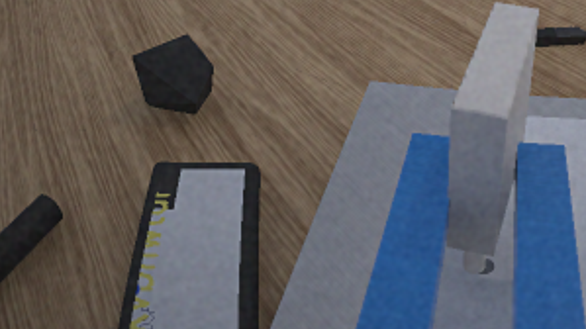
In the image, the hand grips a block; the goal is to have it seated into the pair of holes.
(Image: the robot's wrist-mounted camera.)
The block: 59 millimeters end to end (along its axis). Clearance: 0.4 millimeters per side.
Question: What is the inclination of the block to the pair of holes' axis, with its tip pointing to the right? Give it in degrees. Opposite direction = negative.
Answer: 0.0

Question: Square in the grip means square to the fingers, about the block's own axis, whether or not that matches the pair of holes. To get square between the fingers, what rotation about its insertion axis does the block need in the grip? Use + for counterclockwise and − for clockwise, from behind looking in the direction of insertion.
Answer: 9.0°

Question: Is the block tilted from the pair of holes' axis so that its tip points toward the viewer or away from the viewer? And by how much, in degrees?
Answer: Away, 6.3 deg

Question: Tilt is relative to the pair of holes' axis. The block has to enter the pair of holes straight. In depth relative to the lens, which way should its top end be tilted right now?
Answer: Away from the lens

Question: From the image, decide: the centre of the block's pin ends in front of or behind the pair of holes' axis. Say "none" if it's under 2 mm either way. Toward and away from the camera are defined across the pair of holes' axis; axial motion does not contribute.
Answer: In front

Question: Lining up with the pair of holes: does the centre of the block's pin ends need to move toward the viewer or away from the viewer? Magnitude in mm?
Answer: Away, 3.6 mm

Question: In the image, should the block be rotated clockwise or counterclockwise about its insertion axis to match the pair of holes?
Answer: counterclockwise

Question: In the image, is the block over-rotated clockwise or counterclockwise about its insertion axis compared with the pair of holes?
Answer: clockwise

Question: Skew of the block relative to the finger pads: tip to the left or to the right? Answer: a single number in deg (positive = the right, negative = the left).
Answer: 0.2
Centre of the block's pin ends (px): (485, 228)
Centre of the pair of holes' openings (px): (485, 230)
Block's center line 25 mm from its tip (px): (491, 164)
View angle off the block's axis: 39.0 deg
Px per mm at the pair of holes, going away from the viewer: 2.5
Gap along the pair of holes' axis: 4.5 mm
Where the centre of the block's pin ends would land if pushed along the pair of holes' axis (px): (484, 239)
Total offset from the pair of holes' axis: 3.6 mm
